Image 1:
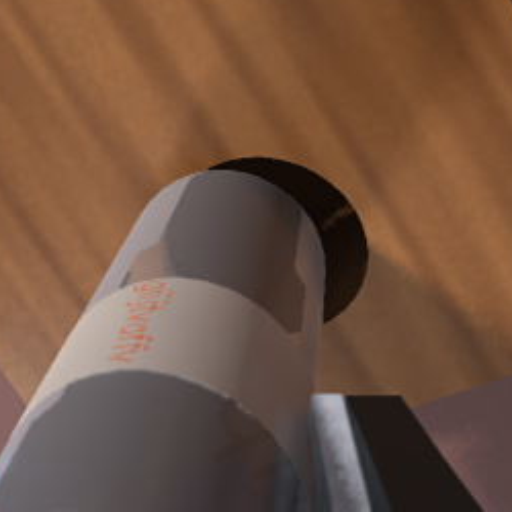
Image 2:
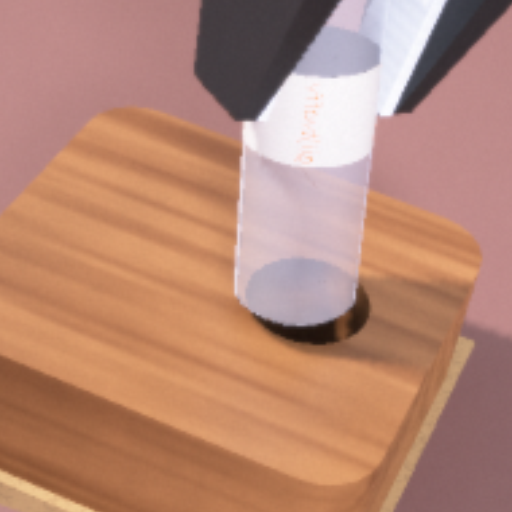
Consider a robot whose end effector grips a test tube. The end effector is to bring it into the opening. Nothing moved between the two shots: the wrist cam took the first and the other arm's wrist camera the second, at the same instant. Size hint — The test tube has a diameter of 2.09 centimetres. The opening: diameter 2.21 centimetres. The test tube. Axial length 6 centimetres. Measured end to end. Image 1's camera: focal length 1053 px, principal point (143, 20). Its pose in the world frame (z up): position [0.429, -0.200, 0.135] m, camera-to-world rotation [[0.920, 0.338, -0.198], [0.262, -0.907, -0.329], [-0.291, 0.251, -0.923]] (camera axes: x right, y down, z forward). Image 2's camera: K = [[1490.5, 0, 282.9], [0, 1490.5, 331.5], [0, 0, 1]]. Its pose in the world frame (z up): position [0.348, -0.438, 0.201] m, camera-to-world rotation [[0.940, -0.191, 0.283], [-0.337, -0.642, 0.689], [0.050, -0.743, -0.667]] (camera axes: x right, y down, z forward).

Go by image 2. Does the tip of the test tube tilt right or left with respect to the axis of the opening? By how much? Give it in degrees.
5 deg right
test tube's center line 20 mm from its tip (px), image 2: (303, 192)
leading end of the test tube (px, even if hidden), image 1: (226, 261)

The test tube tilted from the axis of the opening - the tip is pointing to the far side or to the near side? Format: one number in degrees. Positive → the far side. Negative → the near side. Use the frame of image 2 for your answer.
-10

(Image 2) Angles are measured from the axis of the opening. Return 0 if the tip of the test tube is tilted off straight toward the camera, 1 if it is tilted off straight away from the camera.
0
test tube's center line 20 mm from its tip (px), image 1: (200, 346)
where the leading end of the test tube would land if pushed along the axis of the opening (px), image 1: (231, 246)

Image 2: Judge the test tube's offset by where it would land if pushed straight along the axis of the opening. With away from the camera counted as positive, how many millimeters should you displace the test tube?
2.8 mm

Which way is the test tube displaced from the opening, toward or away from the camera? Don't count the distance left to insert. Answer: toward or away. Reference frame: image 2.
toward
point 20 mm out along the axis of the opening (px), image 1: (235, 364)
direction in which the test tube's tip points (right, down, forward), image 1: [0.19, -0.15, 0.97]
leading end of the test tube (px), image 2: (294, 295)
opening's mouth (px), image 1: (265, 248)
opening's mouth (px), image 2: (308, 299)
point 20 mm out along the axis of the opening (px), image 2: (326, 212)
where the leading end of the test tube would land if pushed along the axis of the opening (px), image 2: (291, 307)

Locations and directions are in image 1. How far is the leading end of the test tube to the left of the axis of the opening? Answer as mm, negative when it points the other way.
3.6
